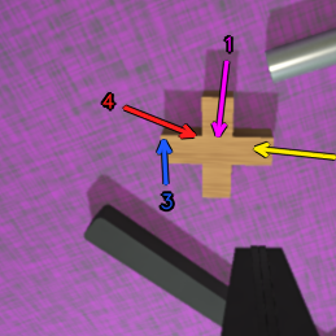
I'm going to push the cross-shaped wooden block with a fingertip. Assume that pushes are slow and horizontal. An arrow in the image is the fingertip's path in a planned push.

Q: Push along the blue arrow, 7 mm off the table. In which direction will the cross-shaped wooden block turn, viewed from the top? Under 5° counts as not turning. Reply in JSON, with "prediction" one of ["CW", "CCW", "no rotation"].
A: {"prediction": "CW"}
